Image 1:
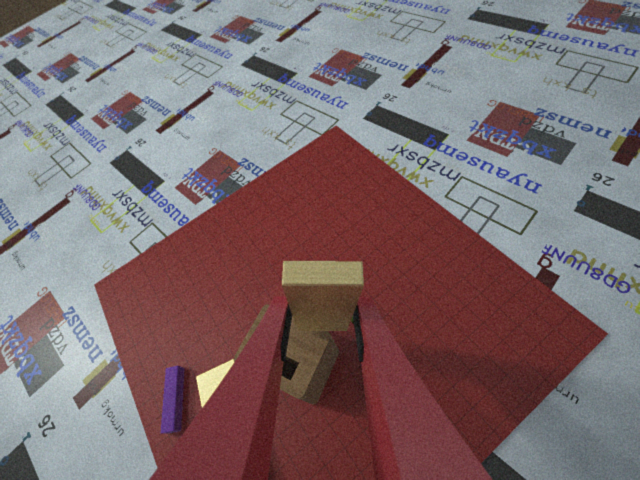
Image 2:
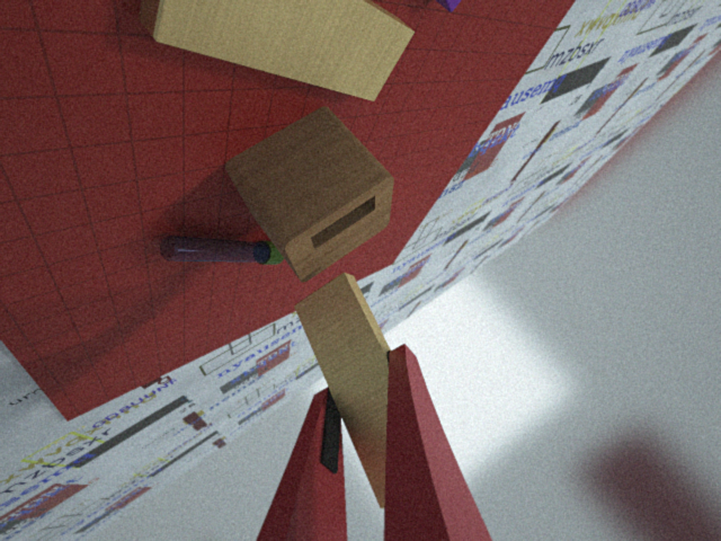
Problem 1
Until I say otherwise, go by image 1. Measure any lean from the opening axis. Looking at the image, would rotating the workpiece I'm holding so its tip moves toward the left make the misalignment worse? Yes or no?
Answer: Yes
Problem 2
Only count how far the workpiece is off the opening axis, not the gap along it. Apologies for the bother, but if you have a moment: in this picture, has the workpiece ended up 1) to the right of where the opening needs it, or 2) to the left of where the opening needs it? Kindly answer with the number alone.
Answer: 1
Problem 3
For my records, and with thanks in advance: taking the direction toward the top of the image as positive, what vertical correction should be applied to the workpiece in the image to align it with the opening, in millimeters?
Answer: -17.4 mm
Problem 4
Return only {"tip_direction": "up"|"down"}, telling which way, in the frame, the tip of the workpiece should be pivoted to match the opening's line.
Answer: {"tip_direction": "down"}
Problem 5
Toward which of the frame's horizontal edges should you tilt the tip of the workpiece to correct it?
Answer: Toward the bottom edge
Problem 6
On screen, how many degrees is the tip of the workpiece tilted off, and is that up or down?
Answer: 5°, up
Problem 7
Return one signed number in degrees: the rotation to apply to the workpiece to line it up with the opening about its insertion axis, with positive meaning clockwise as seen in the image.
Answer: 25
